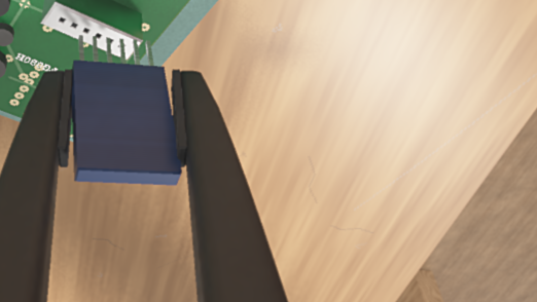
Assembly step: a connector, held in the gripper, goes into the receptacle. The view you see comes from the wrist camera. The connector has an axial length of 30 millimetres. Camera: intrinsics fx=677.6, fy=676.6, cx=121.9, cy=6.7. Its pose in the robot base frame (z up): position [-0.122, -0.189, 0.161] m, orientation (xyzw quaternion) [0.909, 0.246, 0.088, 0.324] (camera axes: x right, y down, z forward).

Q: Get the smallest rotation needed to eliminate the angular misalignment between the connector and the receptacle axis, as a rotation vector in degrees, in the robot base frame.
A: [0, -5, 0]

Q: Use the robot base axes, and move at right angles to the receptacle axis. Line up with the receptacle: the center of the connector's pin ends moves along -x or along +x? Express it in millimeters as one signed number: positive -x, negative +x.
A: 3.7

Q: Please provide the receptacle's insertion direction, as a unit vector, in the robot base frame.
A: [0.00, 0.00, -1.00]

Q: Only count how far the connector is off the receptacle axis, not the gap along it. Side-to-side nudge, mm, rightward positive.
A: -4.2 mm

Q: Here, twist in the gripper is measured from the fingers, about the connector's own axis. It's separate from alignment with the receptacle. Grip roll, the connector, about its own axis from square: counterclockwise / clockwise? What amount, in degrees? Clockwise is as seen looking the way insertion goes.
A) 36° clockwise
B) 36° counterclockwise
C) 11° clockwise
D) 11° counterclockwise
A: C

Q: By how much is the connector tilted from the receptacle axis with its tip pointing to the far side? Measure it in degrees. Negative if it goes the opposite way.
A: -3

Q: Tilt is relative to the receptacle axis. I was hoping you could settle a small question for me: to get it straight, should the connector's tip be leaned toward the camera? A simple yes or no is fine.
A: No

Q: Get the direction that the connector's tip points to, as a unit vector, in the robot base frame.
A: [-0.09, 0.00, -1.00]

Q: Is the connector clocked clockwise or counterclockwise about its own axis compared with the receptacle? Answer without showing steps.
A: counterclockwise

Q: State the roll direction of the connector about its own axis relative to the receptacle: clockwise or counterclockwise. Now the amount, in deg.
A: counterclockwise, 20°

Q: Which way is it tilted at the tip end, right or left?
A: left

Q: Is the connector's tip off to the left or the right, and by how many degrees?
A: The left, 5°
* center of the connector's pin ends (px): (114, 39)
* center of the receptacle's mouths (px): (92, 33)
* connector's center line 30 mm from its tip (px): (128, 177)
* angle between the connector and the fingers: 5°
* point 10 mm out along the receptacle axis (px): (90, 71)
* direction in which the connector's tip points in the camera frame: [-0.08, -0.67, 0.74]
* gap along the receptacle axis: 1.3 mm
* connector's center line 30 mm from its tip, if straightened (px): (112, 171)
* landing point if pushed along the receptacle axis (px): (114, 34)
